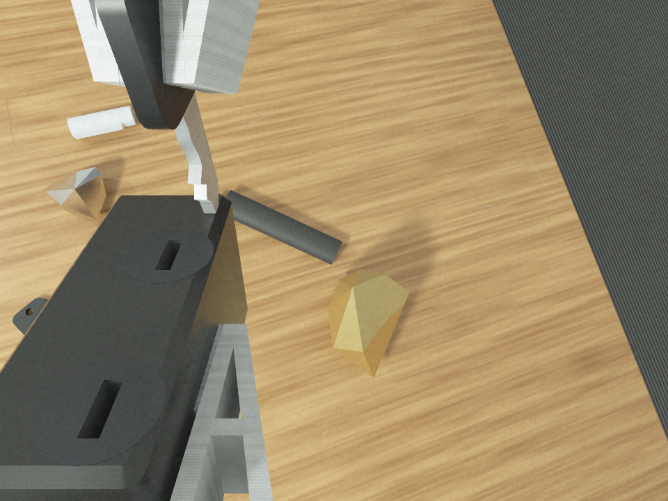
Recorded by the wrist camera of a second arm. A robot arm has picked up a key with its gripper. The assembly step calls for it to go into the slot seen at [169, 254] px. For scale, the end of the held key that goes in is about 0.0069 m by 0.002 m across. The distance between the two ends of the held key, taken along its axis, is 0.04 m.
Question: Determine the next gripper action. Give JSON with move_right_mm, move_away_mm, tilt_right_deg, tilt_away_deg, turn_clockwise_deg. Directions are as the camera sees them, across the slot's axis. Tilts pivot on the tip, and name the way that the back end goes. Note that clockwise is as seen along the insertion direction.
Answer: {"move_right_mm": -7.7, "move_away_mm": -10.0, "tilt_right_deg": 5, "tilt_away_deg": 10, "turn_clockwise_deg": -4}
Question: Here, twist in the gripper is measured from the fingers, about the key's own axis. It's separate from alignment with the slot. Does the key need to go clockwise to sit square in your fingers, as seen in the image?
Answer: Yes
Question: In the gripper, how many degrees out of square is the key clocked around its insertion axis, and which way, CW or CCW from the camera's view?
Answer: 10° CCW
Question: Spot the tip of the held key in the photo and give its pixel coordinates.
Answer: [211, 208]
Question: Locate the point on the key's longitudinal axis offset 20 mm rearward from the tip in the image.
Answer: [180, 102]
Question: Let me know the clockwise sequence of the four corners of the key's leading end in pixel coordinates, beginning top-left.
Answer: [207, 204], [218, 204], [215, 213], [204, 213]
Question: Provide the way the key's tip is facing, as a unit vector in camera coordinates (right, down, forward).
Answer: [0.02, 0.67, 0.75]
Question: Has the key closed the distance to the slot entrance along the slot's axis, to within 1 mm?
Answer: yes
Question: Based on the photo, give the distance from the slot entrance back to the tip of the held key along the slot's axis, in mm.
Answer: 0.4
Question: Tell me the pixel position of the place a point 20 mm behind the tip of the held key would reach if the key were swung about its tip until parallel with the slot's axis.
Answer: [189, 90]
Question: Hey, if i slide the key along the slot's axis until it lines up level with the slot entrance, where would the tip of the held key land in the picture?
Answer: [211, 210]
